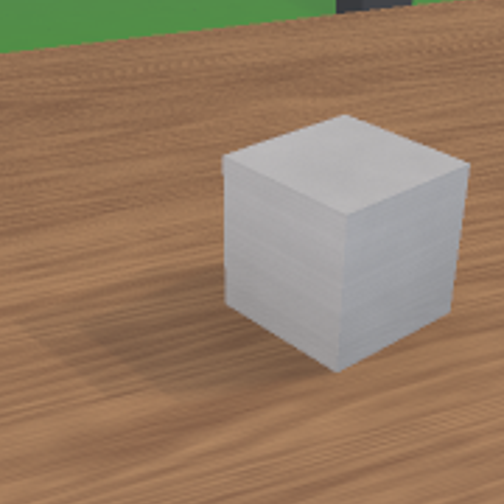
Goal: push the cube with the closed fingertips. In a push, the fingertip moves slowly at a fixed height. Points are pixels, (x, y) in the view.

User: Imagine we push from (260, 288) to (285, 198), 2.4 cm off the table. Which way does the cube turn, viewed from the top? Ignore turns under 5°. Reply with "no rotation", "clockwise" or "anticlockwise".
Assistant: clockwise
